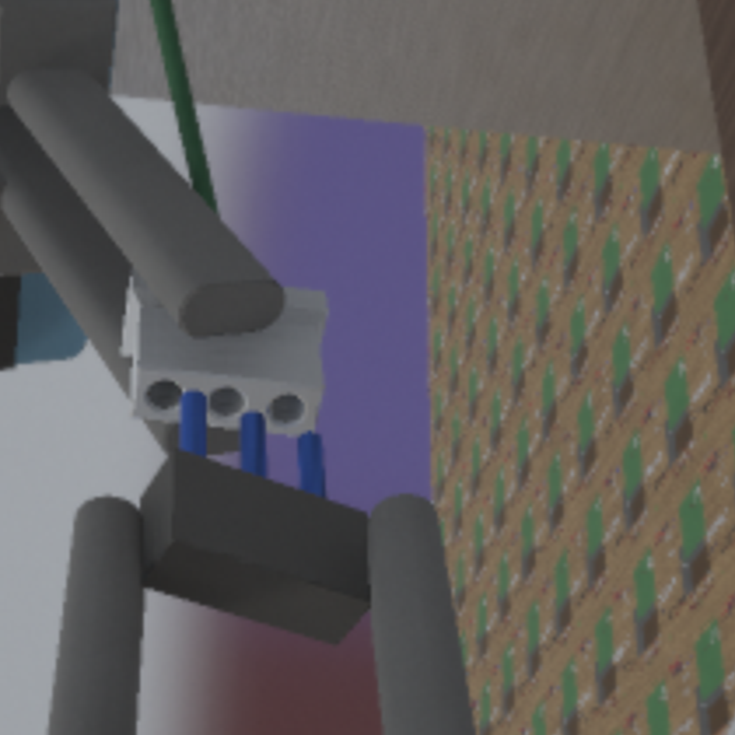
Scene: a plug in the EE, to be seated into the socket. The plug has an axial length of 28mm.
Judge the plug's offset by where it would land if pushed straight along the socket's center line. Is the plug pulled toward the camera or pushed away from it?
pulled
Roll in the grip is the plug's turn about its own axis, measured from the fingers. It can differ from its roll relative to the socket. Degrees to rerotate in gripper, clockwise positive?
-26.9°
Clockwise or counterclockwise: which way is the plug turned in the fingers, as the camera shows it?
clockwise
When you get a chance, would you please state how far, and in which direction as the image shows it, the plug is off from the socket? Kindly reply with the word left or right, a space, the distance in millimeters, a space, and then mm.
right 3.1 mm
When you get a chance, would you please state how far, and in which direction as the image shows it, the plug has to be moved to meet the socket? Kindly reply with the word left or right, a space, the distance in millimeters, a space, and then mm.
left 3.1 mm
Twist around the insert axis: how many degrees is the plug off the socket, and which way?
17.4°, clockwise
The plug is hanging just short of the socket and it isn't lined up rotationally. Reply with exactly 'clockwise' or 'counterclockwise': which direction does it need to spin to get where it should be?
counterclockwise
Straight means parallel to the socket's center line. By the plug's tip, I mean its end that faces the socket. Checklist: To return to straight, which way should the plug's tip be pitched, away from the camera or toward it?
The tip should be pitched 8.2° away from the camera.
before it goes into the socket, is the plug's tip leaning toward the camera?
yes
